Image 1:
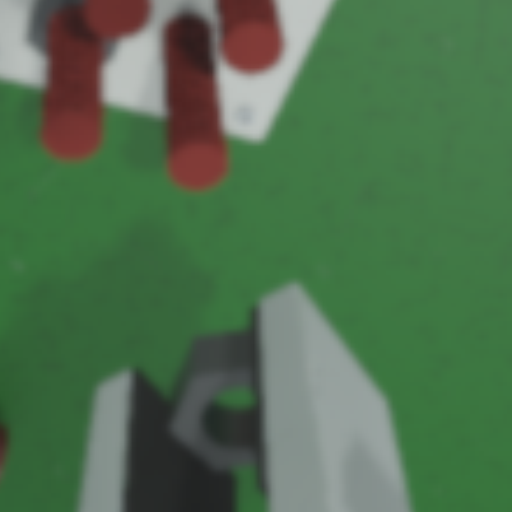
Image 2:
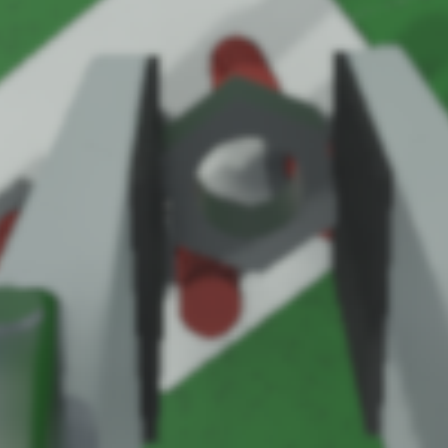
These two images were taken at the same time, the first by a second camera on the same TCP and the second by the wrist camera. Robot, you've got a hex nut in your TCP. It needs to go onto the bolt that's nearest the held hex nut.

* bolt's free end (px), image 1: (198, 167)
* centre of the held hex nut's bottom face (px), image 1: (240, 377)
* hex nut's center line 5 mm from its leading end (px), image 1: (240, 401)
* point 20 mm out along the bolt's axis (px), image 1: (205, 253)
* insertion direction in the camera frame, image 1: [-0.15, -0.76, 0.63]
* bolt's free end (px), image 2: (249, 98)
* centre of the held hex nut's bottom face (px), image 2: (246, 157)
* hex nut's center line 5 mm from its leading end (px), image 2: (248, 176)
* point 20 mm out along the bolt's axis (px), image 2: (258, 124)
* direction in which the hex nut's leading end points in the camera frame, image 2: [0.02, -0.31, 0.95]
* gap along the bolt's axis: 45.0 mm
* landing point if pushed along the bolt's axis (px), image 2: (229, 90)
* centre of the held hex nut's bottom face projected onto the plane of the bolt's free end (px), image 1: (216, 164)
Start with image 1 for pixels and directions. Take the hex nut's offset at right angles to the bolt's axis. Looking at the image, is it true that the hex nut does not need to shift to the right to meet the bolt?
Yes
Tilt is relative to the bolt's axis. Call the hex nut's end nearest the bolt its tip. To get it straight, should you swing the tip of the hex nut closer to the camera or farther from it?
closer
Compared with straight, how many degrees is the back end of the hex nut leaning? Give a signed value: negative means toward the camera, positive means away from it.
-8.7°
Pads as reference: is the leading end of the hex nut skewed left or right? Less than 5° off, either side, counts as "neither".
neither
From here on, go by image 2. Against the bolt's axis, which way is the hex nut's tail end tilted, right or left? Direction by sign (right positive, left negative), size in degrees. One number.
-0.9
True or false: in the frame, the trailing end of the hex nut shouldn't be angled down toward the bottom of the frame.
True
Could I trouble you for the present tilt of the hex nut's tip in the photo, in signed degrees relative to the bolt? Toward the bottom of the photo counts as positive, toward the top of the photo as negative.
-9.3°
